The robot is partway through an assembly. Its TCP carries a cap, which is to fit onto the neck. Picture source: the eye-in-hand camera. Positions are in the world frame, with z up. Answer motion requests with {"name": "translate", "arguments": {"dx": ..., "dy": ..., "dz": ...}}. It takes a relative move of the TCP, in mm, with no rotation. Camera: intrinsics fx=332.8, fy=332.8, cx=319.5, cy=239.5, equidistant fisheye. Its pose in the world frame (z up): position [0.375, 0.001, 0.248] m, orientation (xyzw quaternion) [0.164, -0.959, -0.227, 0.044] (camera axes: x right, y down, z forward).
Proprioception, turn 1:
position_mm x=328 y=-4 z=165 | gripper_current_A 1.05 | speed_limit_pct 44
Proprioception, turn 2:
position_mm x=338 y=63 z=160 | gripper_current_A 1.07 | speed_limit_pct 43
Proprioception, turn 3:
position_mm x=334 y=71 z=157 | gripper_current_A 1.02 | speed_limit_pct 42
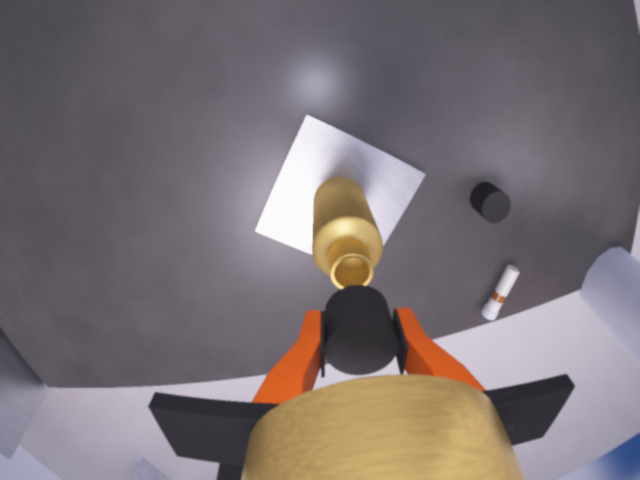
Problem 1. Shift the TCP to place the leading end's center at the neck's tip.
{"name": "translate", "arguments": {"dx": 0, "dy": -1, "dz": -26}}
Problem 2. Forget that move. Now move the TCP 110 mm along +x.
{"name": "translate", "arguments": {"dx": 110, "dy": 0, "dz": 0}}
